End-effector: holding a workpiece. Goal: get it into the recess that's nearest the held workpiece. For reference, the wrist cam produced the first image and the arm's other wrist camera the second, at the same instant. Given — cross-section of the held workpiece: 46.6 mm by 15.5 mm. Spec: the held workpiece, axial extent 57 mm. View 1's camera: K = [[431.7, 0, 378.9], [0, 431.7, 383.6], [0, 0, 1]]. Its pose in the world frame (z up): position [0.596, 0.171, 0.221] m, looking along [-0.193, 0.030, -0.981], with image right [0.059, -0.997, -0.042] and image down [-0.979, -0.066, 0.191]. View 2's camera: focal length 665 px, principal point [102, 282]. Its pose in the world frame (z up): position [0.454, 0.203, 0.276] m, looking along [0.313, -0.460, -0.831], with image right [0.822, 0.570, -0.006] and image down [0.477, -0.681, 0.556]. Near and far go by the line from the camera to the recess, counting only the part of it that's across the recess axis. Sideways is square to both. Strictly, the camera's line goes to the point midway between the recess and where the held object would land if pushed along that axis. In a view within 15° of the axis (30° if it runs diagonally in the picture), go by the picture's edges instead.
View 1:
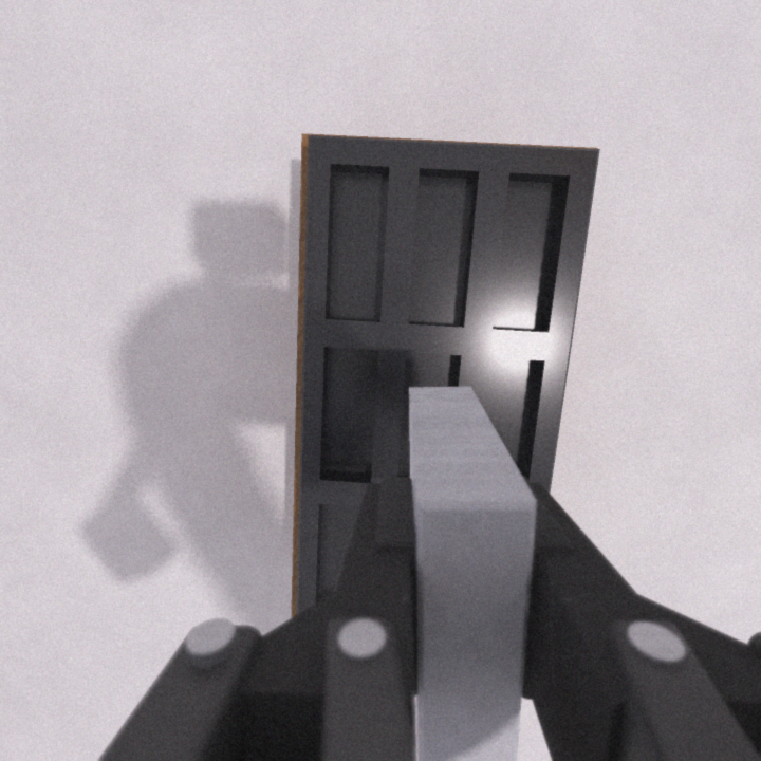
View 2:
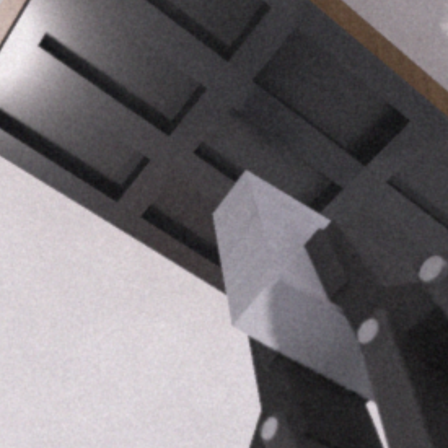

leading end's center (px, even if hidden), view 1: [438, 469]
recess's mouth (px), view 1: [428, 422]
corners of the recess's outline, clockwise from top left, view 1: [406, 351], [461, 355], [448, 489], [396, 485]
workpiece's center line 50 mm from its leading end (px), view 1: [465, 614]
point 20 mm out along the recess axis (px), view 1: [432, 440]
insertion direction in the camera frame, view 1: [0.04, -0.19, 0.98]
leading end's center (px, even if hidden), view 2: [296, 231]
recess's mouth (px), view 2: [269, 171]
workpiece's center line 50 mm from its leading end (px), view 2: [337, 334]
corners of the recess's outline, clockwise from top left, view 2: [231, 105], [343, 188], [303, 229], [192, 153]
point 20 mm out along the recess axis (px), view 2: [282, 197]
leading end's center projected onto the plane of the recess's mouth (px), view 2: [267, 169]
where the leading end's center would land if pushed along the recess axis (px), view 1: [428, 425]
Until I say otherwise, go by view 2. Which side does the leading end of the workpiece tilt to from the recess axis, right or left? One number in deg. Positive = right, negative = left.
2
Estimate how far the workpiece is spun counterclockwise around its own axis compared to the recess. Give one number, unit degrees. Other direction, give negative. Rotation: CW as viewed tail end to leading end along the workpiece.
5
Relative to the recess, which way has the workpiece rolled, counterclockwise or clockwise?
counterclockwise
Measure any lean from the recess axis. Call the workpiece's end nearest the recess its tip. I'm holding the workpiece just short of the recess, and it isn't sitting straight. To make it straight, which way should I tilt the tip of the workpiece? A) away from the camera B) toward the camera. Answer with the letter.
B
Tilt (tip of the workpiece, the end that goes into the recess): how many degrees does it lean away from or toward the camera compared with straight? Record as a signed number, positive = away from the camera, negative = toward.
4°
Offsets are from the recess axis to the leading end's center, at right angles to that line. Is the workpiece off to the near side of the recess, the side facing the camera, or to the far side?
near
